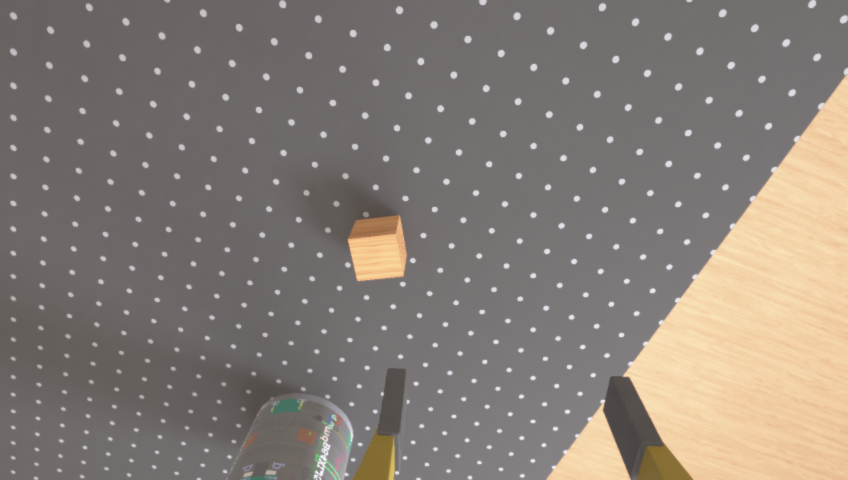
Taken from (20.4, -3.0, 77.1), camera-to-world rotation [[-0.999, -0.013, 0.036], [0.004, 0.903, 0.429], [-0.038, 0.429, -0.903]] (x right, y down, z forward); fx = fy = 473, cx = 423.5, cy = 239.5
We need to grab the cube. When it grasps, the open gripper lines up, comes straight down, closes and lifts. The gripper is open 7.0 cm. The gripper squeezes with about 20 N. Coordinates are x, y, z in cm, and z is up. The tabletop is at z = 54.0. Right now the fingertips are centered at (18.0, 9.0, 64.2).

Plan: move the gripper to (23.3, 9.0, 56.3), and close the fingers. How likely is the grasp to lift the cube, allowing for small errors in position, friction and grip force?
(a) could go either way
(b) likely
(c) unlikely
a
